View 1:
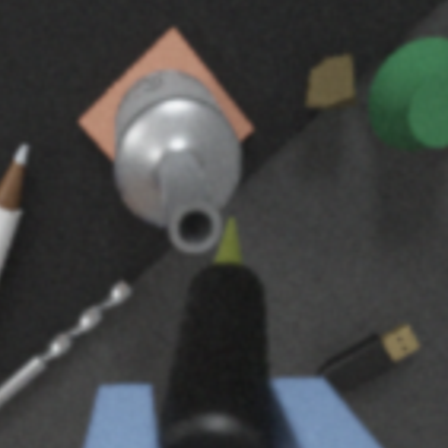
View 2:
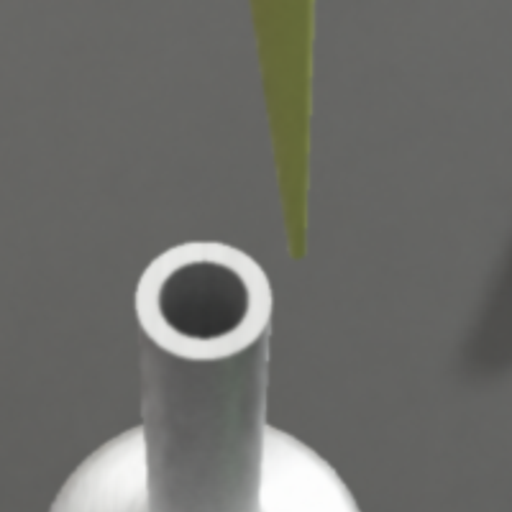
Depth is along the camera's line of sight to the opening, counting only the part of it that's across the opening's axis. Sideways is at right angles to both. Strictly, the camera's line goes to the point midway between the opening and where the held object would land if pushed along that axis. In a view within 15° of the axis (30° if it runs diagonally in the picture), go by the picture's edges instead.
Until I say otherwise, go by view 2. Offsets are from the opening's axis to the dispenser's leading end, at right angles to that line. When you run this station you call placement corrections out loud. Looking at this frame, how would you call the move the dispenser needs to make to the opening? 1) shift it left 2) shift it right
1
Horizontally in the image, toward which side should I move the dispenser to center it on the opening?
The left.
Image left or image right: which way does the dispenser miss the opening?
Image right
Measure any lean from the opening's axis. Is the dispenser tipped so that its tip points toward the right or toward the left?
Its tip points toward the right.
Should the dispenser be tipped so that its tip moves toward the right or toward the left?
Its tip should move toward the left.
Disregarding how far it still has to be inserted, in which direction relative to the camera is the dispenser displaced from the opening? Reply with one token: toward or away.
toward
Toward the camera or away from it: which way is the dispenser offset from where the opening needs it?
Toward
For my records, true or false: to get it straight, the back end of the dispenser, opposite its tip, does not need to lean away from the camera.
True
